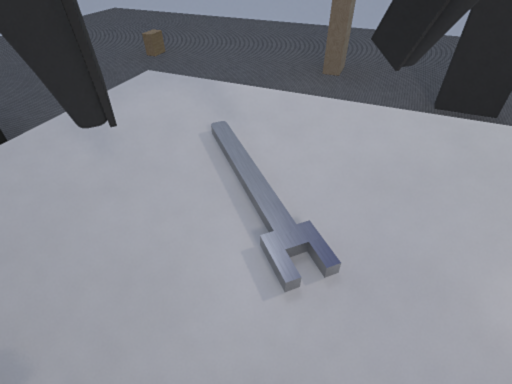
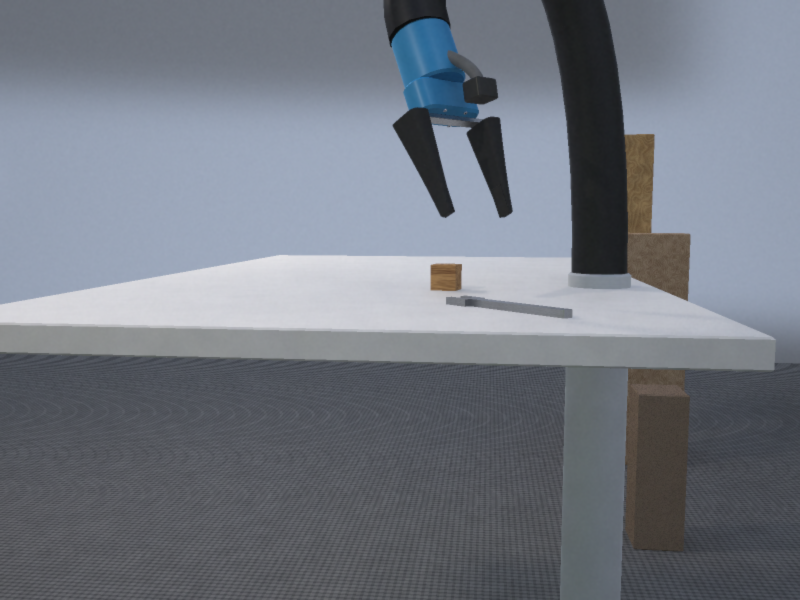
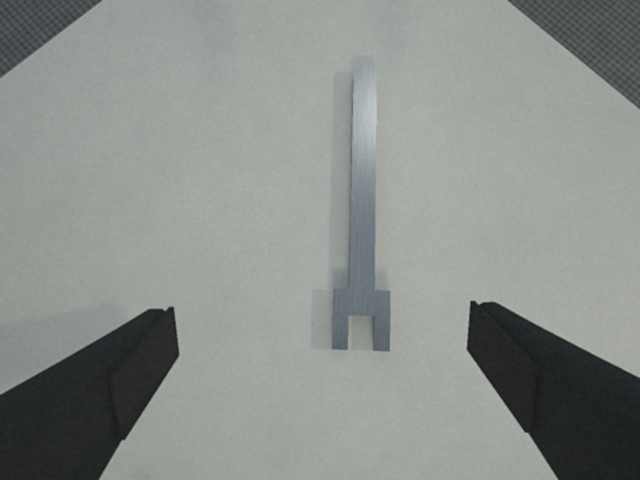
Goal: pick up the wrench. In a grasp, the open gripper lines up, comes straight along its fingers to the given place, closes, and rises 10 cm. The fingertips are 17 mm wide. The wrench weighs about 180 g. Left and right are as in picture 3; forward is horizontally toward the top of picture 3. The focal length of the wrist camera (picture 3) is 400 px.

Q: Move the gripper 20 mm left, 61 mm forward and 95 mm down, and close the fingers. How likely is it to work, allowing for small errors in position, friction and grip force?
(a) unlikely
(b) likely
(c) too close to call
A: a
